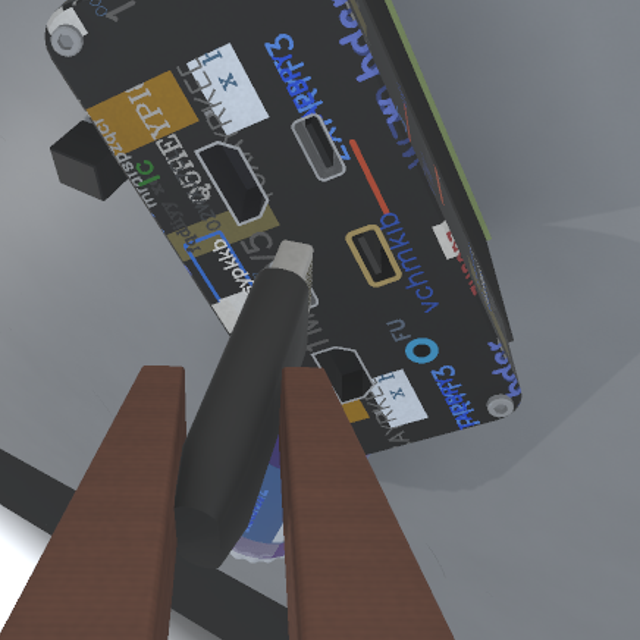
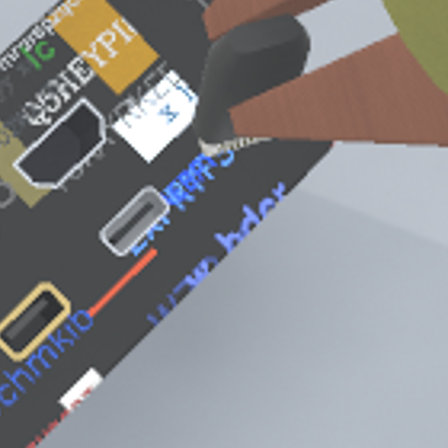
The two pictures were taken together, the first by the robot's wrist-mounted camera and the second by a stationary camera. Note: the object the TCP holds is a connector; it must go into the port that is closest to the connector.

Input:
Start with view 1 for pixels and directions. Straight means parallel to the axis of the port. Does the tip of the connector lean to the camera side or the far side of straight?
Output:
It leans to the camera side, by 9°.
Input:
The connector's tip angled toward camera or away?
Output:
toward
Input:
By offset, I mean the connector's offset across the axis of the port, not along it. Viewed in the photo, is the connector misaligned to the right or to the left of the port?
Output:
Left
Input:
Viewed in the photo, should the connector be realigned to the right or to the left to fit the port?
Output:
Right
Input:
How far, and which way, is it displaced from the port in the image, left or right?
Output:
2.0 mm left
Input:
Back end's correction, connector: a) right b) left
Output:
a
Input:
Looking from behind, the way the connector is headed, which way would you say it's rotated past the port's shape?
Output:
Clockwise.
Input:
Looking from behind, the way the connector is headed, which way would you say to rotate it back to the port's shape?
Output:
Counterclockwise.
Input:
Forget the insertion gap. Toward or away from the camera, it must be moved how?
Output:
Away from the camera
